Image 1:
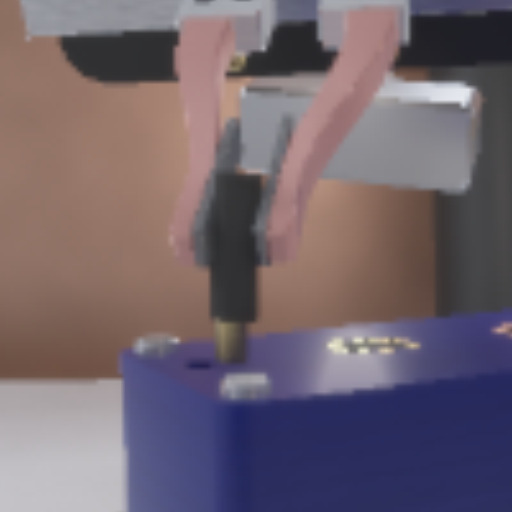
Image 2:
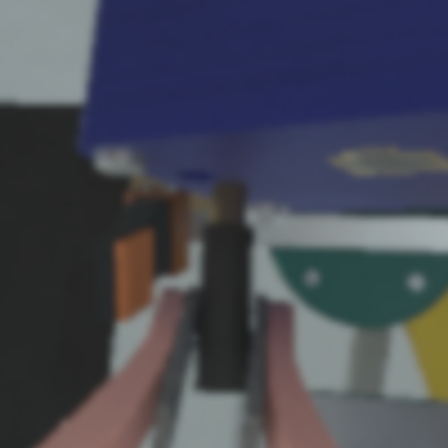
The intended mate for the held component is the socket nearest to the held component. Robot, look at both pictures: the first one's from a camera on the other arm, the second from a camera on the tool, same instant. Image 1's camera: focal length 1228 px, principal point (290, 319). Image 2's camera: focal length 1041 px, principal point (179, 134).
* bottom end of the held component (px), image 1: (231, 361)
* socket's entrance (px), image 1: (201, 364)
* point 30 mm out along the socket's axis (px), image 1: (196, 167)
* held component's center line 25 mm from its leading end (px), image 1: (238, 195)
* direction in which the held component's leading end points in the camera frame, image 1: [-0.05, 1.00, 0.09]
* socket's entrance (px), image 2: (196, 176)
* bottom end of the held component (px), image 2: (230, 185)
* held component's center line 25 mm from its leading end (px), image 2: (222, 365)
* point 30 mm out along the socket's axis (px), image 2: (175, 395)
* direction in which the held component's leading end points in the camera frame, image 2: [0.06, -0.94, 0.33]
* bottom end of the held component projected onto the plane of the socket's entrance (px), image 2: (230, 180)
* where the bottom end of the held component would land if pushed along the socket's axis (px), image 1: (231, 365)
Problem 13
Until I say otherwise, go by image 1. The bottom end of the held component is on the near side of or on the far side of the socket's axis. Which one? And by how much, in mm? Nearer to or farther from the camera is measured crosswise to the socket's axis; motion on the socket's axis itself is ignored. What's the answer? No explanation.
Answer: near side, 1.7 mm
